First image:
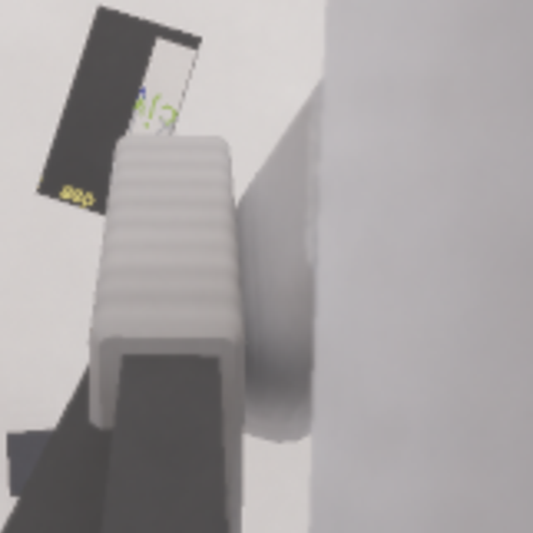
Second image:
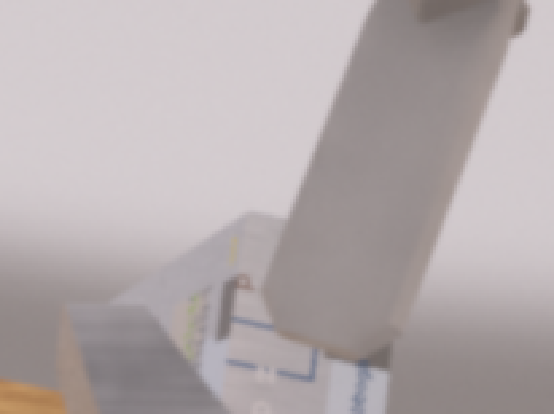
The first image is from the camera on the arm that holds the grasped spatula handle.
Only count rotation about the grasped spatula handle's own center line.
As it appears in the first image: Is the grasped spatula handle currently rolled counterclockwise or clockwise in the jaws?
clockwise
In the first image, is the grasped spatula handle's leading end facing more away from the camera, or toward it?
away
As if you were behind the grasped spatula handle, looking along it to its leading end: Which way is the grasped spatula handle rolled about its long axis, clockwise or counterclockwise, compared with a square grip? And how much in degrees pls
clockwise, 4.2°
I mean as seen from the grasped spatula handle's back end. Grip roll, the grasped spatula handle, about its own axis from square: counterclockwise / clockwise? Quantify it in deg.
clockwise, 4.2°
